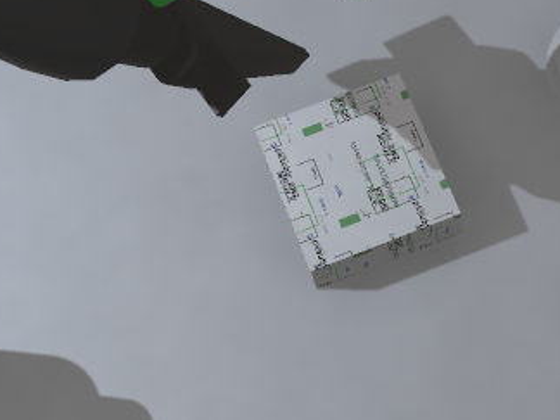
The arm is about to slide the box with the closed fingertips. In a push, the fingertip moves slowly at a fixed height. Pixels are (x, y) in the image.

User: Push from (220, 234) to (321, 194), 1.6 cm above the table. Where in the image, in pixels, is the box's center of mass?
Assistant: (358, 180)

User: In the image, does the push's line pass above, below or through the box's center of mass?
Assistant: Through it

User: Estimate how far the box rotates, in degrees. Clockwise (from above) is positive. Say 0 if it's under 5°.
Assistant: 0
